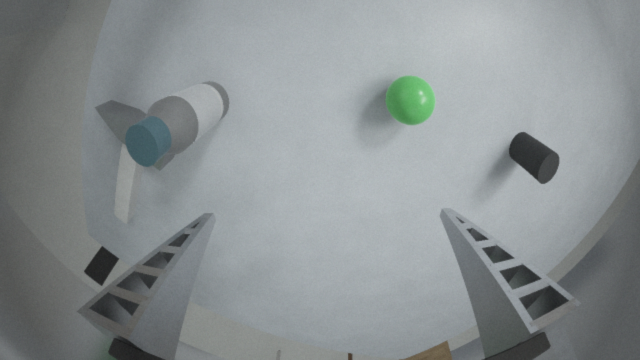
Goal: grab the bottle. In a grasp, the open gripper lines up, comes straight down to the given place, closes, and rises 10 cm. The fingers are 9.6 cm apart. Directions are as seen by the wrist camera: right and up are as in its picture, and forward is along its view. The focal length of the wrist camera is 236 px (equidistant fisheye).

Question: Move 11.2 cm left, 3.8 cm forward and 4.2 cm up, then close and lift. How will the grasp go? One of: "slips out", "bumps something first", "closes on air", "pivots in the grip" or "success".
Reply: success
